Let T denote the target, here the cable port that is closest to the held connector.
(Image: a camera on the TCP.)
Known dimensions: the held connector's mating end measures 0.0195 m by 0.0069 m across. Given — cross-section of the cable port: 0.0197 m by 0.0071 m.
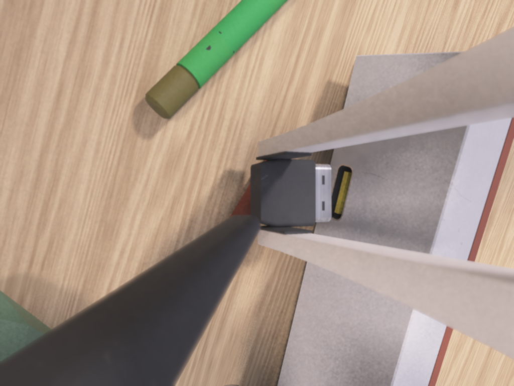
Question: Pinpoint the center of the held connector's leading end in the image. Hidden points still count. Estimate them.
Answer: (326, 192)

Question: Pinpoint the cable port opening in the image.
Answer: (339, 192)

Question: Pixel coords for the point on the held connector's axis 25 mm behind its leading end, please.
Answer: (259, 192)

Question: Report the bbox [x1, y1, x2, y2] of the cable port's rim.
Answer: [327, 164, 353, 221]

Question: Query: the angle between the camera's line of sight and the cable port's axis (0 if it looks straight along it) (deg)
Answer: 44.0 deg

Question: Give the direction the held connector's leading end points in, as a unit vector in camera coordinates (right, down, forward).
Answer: [0.92, 0.00, 0.40]

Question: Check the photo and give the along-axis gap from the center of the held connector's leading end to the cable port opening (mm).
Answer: 11 mm

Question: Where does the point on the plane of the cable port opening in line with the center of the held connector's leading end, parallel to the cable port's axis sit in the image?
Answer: (348, 195)

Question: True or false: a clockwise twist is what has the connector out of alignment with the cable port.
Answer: False

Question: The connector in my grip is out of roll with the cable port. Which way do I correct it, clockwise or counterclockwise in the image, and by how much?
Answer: Clockwise, by 14.4°.

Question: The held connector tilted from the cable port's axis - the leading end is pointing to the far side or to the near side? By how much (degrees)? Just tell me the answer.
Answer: near side, 10.1 deg

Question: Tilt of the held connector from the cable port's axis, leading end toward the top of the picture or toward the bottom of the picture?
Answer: up

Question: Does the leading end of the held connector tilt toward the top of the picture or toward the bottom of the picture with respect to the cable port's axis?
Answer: up

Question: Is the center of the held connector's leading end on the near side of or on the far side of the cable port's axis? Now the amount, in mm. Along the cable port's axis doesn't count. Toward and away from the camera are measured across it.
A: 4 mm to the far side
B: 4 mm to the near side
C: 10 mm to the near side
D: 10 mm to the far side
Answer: B

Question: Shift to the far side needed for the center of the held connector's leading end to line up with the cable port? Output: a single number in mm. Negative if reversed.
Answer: 4
